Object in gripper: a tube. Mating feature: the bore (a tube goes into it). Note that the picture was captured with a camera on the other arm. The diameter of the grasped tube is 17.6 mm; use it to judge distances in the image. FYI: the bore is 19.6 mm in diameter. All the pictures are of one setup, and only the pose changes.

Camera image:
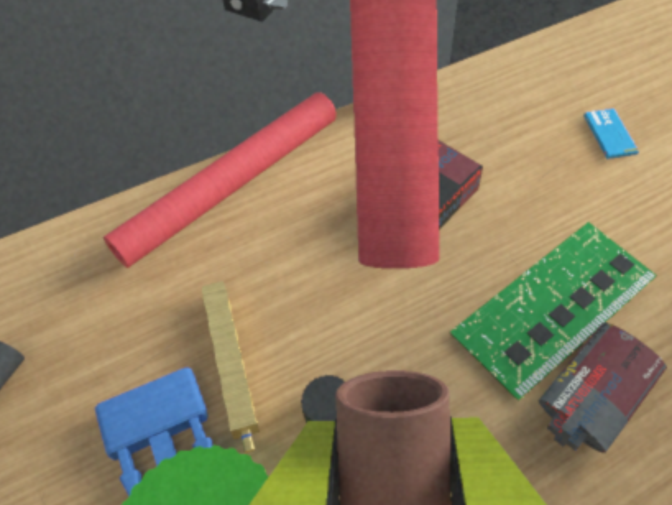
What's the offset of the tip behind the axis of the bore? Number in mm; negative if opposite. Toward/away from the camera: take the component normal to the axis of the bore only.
9.5
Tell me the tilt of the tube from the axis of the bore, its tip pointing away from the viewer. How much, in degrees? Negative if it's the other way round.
0

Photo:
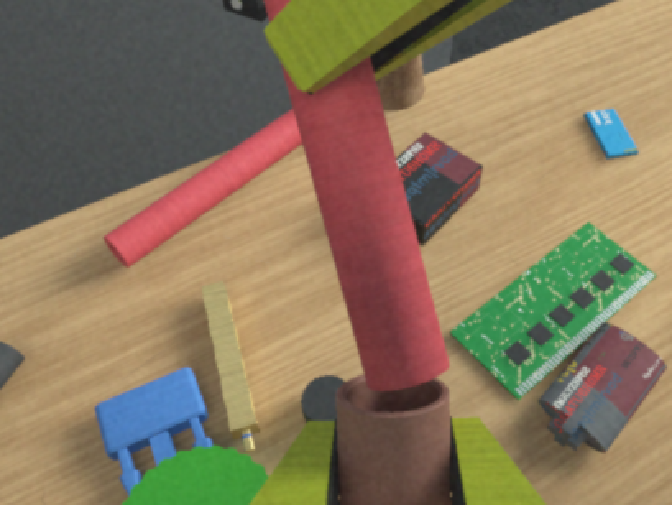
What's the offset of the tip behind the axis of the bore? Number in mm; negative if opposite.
-1.8
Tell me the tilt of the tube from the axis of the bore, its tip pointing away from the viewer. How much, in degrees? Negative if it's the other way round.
-7

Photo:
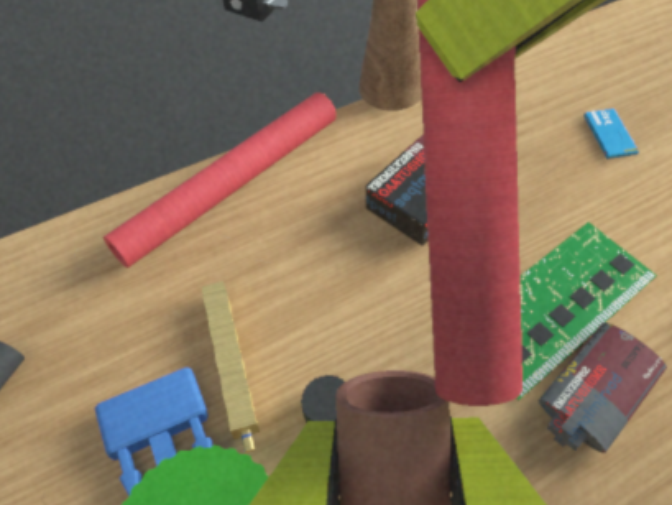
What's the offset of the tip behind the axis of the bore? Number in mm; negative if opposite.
-3.8
